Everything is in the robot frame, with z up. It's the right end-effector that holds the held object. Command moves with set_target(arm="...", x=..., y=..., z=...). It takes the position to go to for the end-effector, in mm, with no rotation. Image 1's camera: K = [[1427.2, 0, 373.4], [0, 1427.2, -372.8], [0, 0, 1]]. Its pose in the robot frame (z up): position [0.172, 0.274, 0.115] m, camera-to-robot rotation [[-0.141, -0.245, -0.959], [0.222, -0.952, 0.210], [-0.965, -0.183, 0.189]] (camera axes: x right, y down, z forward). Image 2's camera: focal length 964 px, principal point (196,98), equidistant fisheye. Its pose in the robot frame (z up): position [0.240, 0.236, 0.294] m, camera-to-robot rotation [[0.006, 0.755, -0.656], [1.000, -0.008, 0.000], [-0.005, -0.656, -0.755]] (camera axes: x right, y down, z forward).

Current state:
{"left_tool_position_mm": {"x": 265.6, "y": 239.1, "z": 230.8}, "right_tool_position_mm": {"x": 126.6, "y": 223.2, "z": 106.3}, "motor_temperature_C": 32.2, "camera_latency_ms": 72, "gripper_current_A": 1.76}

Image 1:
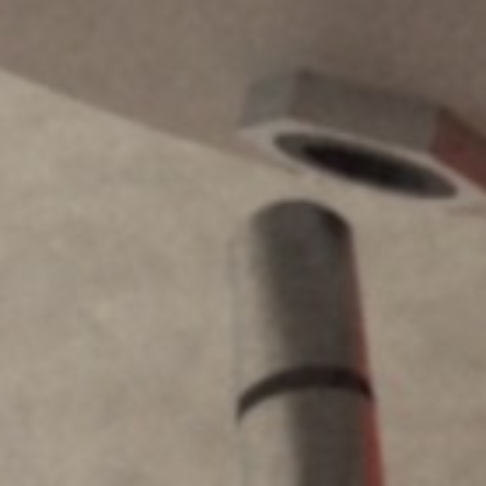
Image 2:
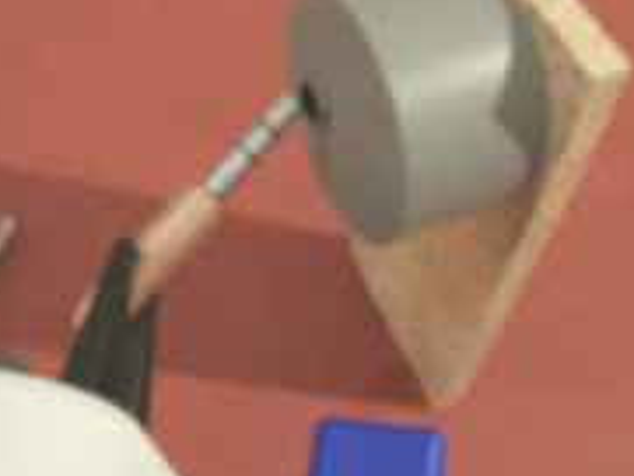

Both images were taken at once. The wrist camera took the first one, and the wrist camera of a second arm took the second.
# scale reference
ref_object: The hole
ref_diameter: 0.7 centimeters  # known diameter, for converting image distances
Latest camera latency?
72 ms

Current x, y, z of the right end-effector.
{"x": 126.6, "y": 223.2, "z": 106.3}

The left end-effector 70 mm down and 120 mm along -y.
set_target(arm="left", x=265.6, y=119.1, z=160.8)
